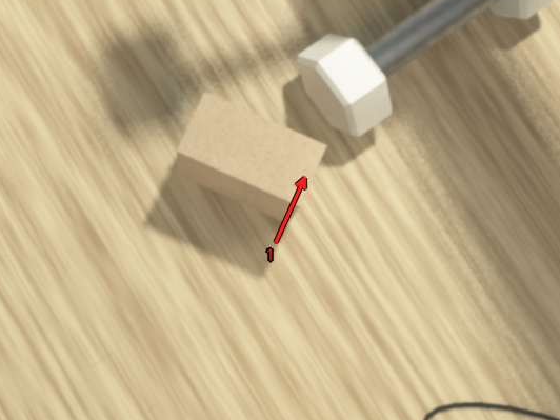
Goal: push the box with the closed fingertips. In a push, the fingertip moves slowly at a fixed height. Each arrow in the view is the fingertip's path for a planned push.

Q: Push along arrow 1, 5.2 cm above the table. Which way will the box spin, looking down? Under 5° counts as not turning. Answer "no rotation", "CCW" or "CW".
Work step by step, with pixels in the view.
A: The push goes from (276, 241) to (304, 178).
In the view, it goes mostly up.
The center of mass is at (248, 160). Projected to the push's height, it's at (250, 153).
The push's line passes right of the center of mass.
Pushing up, right of the center of mass, turns it counterclockwise.
Answer: CCW
